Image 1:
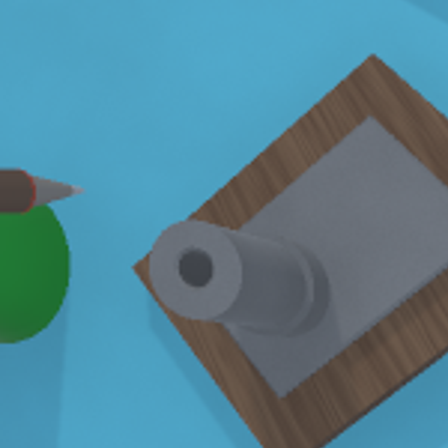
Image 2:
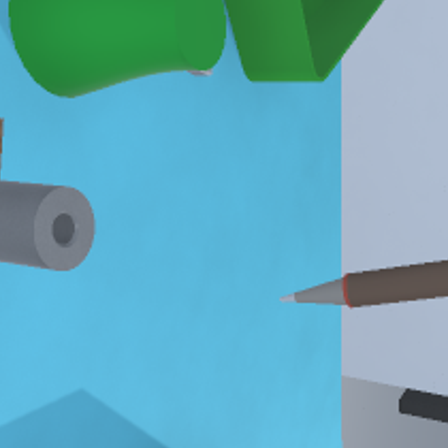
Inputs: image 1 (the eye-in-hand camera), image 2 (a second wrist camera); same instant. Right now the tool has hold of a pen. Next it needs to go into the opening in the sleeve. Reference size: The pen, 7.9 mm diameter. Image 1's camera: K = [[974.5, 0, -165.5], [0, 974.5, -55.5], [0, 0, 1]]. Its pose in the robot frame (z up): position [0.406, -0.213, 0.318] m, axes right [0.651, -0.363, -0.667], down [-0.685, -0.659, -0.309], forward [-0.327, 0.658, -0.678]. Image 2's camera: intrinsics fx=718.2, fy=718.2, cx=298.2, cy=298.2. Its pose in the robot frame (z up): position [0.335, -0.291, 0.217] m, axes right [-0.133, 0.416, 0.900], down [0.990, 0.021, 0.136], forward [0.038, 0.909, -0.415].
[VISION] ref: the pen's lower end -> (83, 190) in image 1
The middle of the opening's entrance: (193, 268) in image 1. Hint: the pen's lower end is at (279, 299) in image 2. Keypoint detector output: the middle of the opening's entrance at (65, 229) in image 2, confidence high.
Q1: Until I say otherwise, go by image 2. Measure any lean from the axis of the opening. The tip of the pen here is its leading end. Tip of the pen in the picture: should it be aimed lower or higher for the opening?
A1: higher
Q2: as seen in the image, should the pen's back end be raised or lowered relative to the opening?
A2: it should be lowered.
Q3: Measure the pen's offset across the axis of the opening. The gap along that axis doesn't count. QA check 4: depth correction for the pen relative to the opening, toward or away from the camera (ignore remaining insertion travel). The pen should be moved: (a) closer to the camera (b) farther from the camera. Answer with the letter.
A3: a
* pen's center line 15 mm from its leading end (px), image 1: (29, 191)
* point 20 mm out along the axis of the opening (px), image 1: (156, 261)
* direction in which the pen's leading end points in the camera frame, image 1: [0.81, 0.13, 0.57]
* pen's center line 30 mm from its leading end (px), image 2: (401, 284)
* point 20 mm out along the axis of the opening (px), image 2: (125, 236)
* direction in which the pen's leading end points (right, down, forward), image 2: [-0.91, 0.11, 0.40]
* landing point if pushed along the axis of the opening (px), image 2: (73, 267)
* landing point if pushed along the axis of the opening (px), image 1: (214, 227)
